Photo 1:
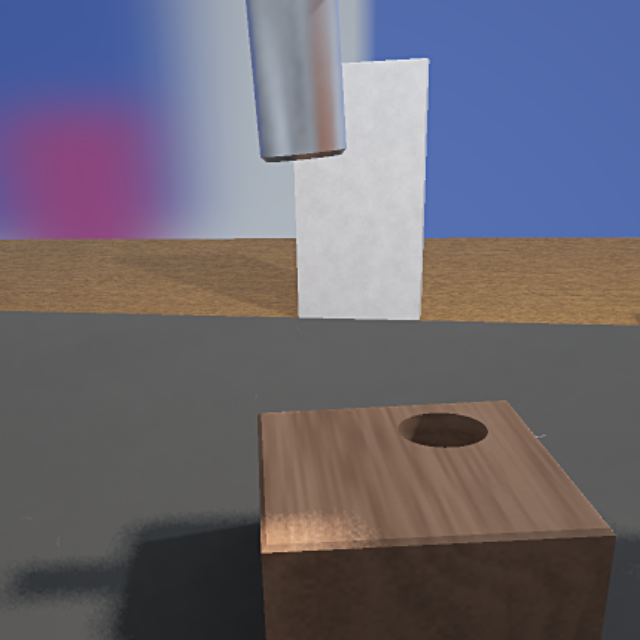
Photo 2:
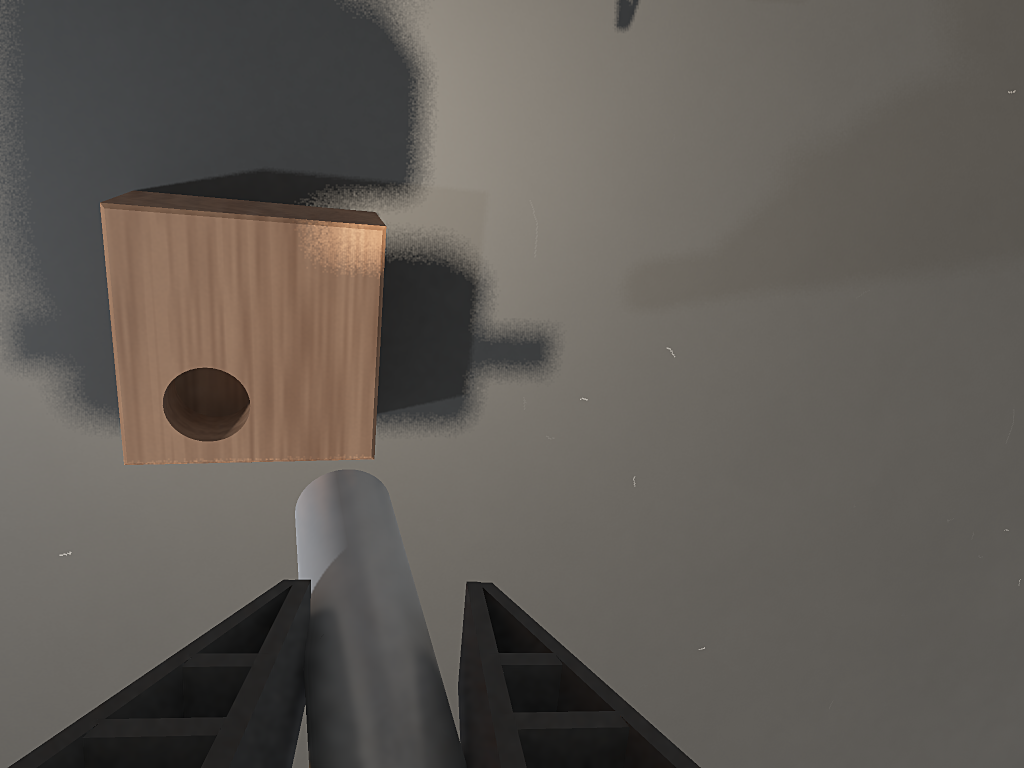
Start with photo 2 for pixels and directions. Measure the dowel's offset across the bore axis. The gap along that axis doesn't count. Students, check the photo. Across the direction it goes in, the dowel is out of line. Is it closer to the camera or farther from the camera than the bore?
Closer
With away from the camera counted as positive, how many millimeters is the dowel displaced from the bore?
-7.5 mm
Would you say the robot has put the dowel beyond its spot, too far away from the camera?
No
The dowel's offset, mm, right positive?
23.5 mm
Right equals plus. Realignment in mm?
-23.5 mm
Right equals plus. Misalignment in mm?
23.5 mm
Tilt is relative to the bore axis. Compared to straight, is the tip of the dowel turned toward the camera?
Yes
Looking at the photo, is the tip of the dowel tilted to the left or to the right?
To the left.
